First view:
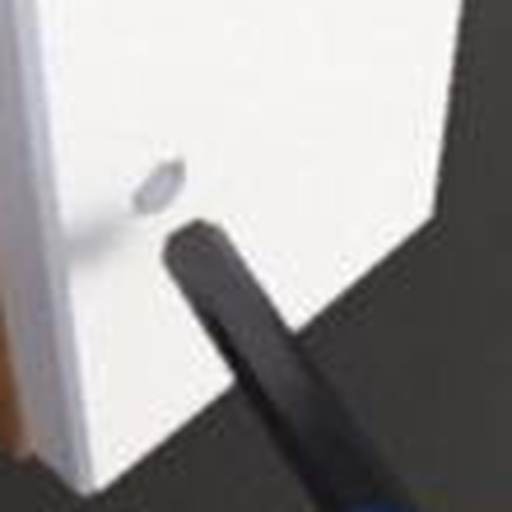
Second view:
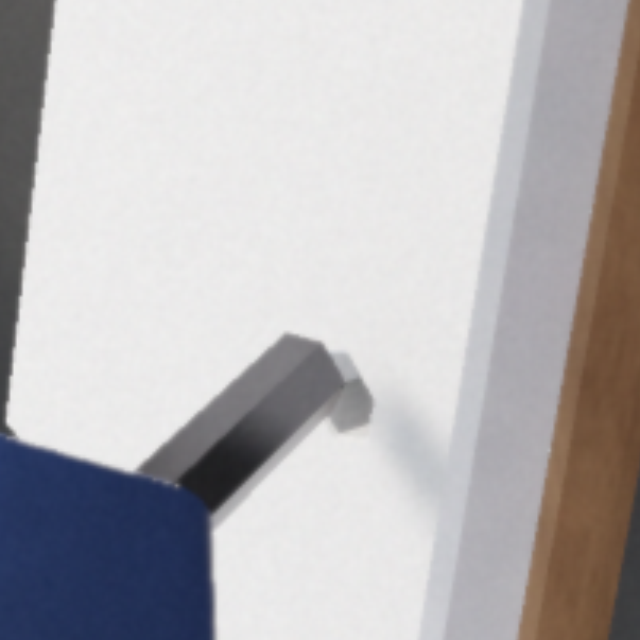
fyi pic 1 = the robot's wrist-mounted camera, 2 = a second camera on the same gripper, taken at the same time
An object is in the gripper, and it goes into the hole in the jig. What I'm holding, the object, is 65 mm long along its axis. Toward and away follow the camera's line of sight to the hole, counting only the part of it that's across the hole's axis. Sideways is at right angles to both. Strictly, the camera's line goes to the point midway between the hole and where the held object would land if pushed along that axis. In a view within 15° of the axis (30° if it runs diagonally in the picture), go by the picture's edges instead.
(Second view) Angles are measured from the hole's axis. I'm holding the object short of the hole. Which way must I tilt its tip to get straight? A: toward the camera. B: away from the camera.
A
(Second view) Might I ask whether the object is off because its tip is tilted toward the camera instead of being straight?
No
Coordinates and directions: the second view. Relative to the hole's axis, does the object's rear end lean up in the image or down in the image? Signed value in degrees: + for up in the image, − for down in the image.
-16
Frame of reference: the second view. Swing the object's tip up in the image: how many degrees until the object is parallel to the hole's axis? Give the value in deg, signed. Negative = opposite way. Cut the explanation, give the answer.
-16
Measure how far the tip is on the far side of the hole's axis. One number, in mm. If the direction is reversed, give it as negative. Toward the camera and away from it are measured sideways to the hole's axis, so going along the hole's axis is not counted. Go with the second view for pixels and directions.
-2.8
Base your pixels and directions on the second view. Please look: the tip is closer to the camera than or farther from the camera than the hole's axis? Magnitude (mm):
2.8 mm closer
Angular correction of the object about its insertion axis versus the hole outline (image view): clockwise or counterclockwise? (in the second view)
counterclockwise
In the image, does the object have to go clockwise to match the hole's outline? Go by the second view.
No.
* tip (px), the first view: (189, 240)
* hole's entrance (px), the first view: (159, 190)
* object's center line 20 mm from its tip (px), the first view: (284, 386)
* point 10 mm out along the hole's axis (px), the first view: (232, 248)
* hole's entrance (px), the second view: (341, 395)
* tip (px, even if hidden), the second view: (311, 369)
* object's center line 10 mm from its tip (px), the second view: (247, 430)
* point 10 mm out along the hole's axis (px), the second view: (250, 426)
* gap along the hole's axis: 4.2 mm
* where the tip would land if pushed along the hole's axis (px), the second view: (349, 357)
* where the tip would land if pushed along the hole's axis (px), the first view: (158, 216)
